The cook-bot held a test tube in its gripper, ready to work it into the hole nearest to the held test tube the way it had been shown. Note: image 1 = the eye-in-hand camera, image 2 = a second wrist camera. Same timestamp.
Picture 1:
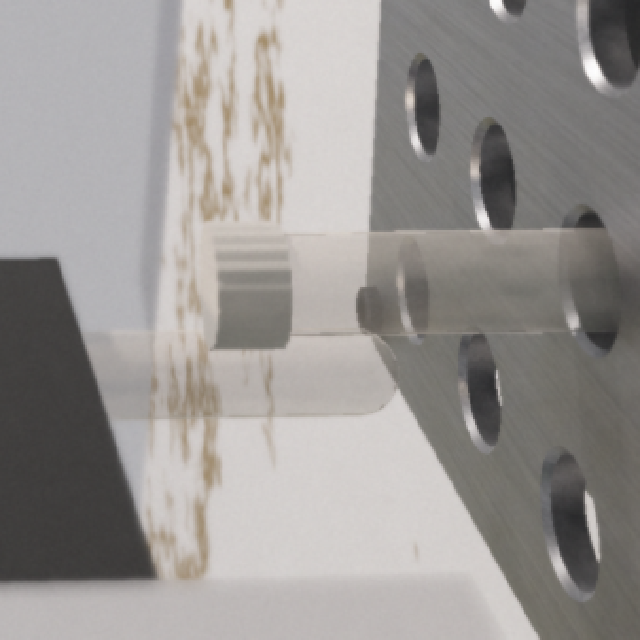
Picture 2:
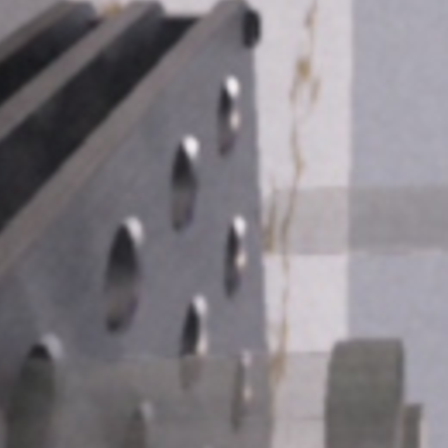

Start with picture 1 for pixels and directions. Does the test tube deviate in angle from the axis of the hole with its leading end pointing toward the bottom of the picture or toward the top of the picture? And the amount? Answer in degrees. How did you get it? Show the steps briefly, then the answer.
Leading end at x=396, y=371
20 mm back along its center line: x=203, y=374
If it were straight, that would be at x=203, y=374
The difference has a component of 0.0 px toward the bottom of the picture
At about 10.24 px/mm, that's 0.0 / 10.24 = 0.0 mm
Its rear end leans asin(0.0 / 20) = 0° that way
So: 0°

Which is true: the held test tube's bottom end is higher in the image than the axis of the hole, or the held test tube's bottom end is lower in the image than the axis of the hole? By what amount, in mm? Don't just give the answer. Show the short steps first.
Leading end at x=396, y=371, hole at x=478, y=388
Gap along the axis ≈ 9.9 mm
Pushed straight in, it lands at x=491, y=369
Its miss has a component of 18.8 px toward the top of the picture
Scale that way ≈ 10.1 px/mm
Offset = 18.8 / 10.1 = 1.9 mm
So: Higher, 1.9 mm

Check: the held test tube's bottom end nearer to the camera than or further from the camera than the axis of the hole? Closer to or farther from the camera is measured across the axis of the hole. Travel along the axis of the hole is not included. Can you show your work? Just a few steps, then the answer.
Picture 1: leading end at x=396, y=371, hole at x=478, y=388
Picture 2: leading end at x=254, y=222, hole at x=184, y=185
Let g be the gap along the axis, d the offset away from picture 1's camera, and s the offset downward in picture 1
s ≈ -1.9 mm
In picture 1 it looks 7.9 mm out along the axis: 0.95 g + 0.32 d = 7.9
In picture 2 it looks 4.9 mm across the axis (down is positive): -0.81 d - 0.59 s = 4.9
Solving: g = 9.9 mm, d = -4.7 mm
So: Nearer

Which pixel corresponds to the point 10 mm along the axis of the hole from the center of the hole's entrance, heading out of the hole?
x=384, y=390

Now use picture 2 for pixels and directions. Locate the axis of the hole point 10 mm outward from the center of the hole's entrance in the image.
x=259, y=183

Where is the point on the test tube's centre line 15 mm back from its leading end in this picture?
x=368, y=219

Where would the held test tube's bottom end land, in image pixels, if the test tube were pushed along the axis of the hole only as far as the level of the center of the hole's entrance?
x=179, y=223
